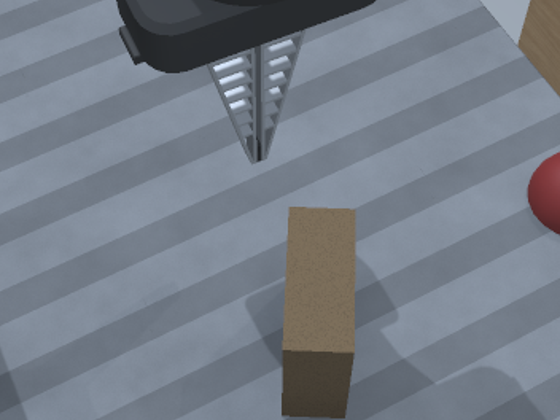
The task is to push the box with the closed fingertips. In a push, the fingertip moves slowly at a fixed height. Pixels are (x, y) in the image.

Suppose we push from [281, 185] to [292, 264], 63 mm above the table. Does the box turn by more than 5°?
Yes.
